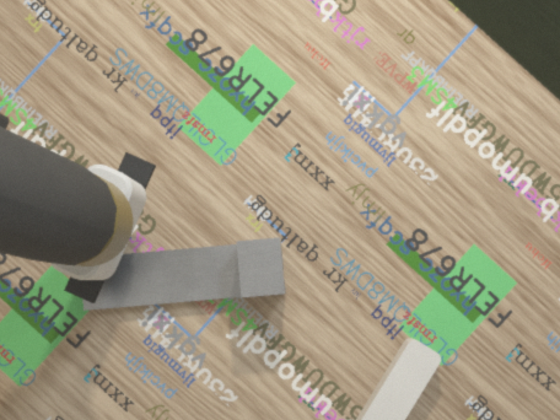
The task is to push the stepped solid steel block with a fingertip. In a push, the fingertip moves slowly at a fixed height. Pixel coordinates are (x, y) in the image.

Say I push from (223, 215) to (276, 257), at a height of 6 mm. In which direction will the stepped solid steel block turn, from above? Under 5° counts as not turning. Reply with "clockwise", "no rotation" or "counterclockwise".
clockwise
